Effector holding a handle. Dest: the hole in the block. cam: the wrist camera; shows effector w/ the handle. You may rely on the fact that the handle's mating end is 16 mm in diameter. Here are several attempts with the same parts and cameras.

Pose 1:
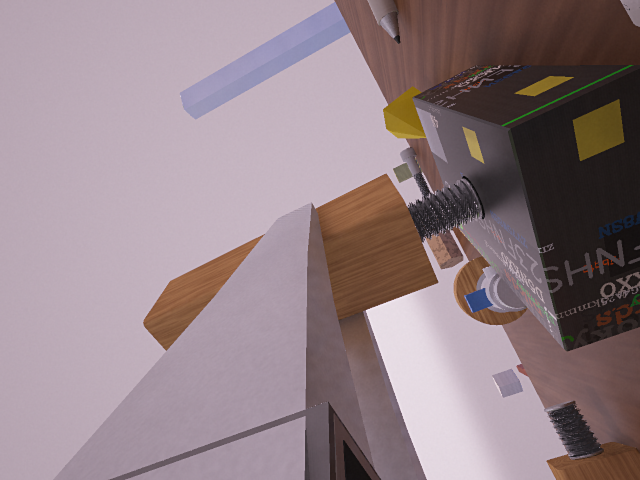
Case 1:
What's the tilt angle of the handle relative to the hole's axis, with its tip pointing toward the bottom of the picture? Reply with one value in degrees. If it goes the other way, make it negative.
0
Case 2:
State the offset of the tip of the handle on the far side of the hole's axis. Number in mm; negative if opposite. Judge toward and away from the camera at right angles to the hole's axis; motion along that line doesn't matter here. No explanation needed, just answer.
0.0
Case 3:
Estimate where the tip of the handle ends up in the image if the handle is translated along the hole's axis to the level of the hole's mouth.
(473, 197)
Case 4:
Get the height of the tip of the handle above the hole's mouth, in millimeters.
0.1 mm

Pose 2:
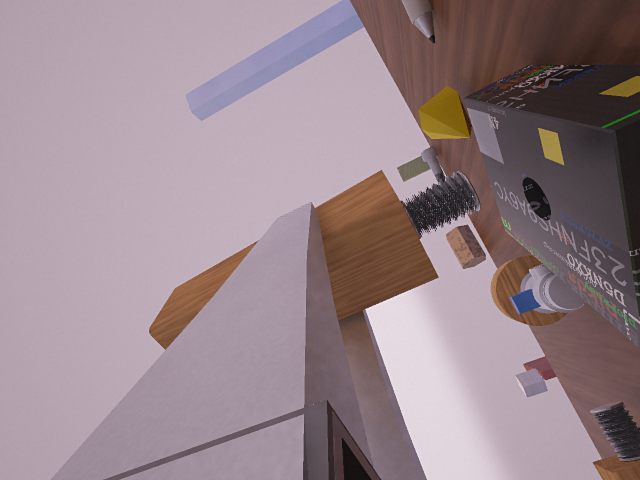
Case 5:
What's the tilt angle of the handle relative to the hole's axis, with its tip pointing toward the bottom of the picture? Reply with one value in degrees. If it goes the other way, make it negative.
-2
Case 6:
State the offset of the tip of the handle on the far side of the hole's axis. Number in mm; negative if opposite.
-5.4
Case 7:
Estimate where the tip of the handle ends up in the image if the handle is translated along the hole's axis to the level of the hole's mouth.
(525, 164)
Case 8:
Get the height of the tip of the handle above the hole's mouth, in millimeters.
19.2 mm

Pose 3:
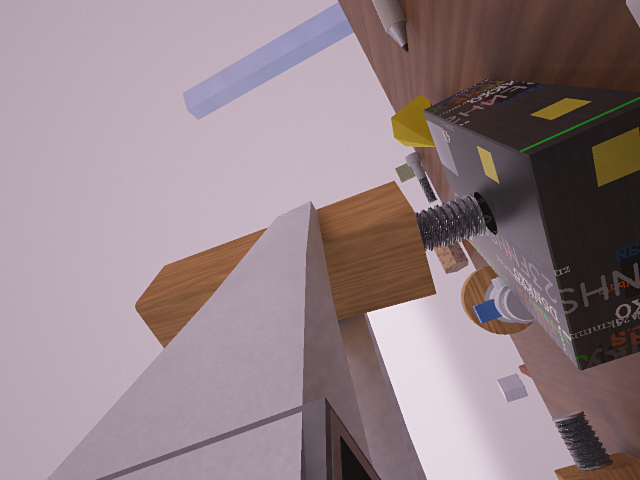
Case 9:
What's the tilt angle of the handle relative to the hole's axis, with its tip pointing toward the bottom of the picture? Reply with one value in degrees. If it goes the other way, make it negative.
+6
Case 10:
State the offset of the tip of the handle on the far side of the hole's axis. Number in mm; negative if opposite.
+1.5
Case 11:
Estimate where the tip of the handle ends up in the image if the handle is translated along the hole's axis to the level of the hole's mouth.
(483, 211)
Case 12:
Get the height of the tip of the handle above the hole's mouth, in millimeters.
2.2 mm

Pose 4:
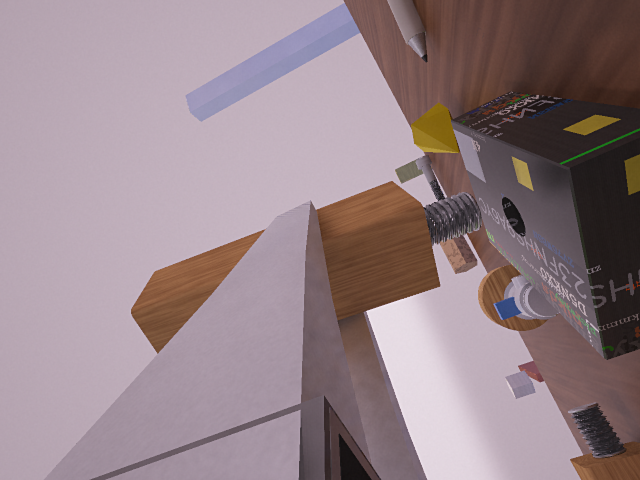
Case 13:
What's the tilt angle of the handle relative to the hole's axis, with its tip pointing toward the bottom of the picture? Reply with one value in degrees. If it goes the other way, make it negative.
+3
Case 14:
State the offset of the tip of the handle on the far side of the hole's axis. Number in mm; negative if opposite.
-4.0
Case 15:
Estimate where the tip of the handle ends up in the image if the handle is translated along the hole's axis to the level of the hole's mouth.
(506, 195)
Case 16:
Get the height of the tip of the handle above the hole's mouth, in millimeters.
13.4 mm
